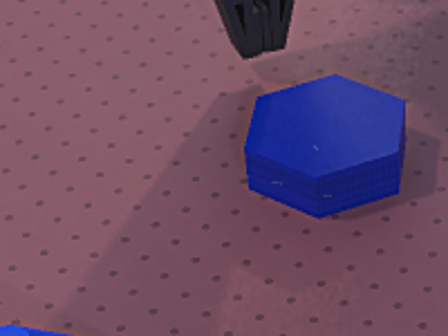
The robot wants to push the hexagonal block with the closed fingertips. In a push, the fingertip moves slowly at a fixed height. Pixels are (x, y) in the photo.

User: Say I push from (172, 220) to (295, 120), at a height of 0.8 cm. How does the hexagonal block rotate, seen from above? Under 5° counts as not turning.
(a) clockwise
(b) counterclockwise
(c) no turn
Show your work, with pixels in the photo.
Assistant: In the photo, it goes mostly right.
The center of mass is at (327, 144).
The push's line passes above the center of mass.
Pushing right, above the center of mass, turns it clockwise.
Answer: a
